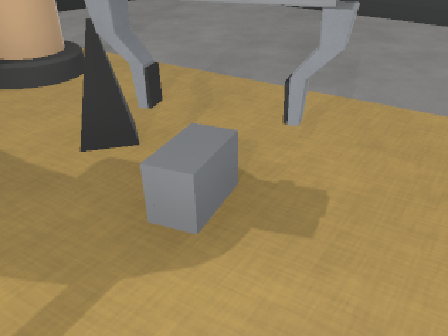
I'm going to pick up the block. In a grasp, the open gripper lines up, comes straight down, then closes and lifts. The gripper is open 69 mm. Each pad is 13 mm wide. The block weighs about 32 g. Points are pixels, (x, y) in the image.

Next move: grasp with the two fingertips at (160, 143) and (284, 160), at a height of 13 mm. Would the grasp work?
No.
